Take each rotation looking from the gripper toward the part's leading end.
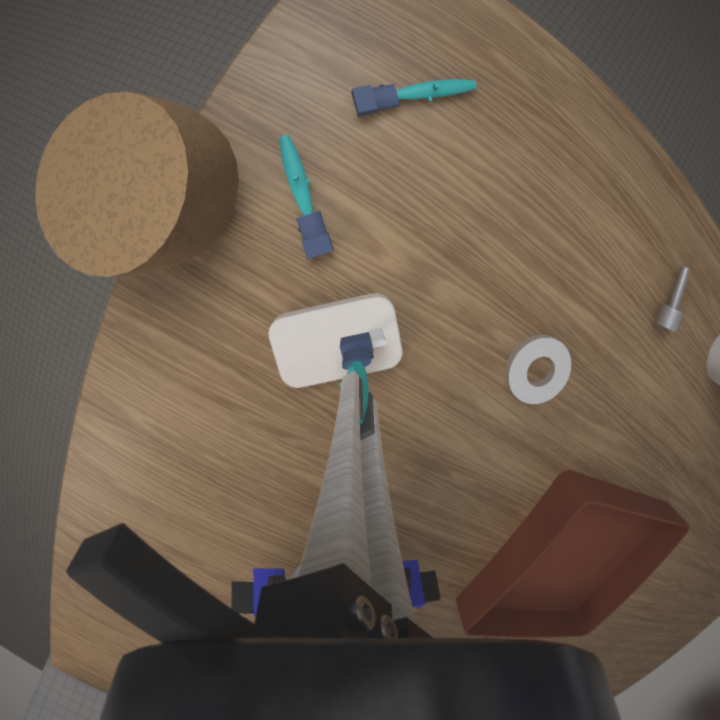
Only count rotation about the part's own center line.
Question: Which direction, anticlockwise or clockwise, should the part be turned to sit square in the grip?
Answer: anticlockwise

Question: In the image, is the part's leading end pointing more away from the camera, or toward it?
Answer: away

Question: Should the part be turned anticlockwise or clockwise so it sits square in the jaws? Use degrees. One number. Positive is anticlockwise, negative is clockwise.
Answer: 18
